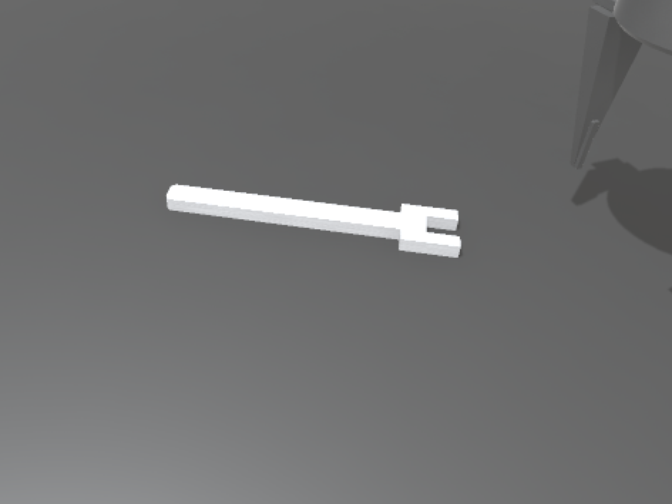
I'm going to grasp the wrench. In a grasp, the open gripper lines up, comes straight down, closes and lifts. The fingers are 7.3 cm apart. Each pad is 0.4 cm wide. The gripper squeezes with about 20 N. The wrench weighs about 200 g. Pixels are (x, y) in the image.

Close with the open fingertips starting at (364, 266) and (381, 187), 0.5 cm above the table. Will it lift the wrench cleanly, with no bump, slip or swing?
Yes
